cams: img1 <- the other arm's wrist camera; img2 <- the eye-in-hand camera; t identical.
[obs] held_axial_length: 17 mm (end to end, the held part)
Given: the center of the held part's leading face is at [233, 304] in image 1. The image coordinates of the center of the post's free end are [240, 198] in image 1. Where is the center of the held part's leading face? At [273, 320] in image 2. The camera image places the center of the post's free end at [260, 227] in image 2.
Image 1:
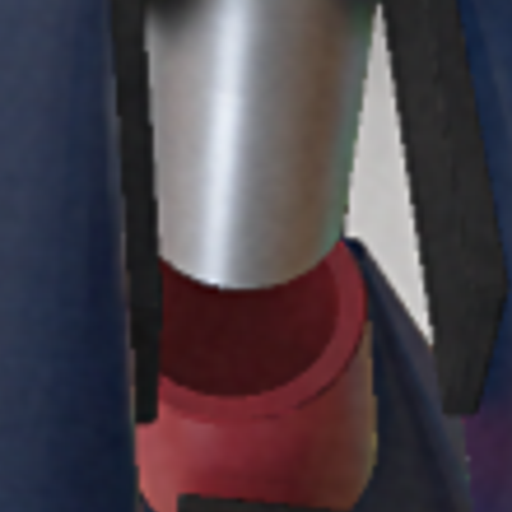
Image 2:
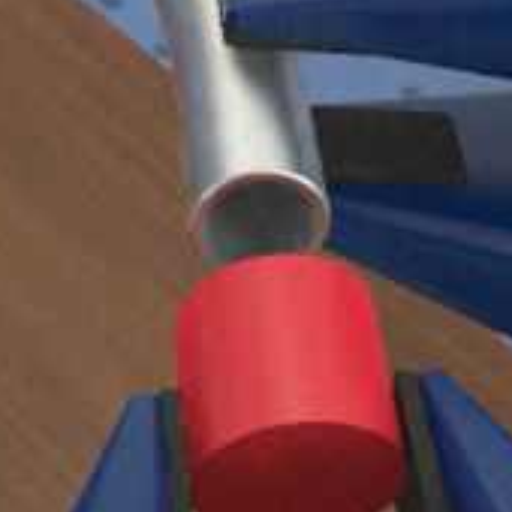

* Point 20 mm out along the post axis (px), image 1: [226, 361]
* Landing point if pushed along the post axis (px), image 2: [260, 229]
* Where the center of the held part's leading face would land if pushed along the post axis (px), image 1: [242, 198]
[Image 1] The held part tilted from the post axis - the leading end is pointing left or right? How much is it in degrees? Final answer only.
Left, 7 degrees
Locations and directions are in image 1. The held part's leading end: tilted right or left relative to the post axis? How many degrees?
Left, 7 degrees
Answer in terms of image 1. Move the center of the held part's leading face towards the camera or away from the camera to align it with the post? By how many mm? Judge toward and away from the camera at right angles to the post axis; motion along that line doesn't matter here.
0.0 mm
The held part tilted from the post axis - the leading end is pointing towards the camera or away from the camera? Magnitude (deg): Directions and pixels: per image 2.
Towards, 7 degrees
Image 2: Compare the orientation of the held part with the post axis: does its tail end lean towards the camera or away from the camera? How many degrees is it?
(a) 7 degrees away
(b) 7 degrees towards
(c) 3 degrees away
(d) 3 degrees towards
a
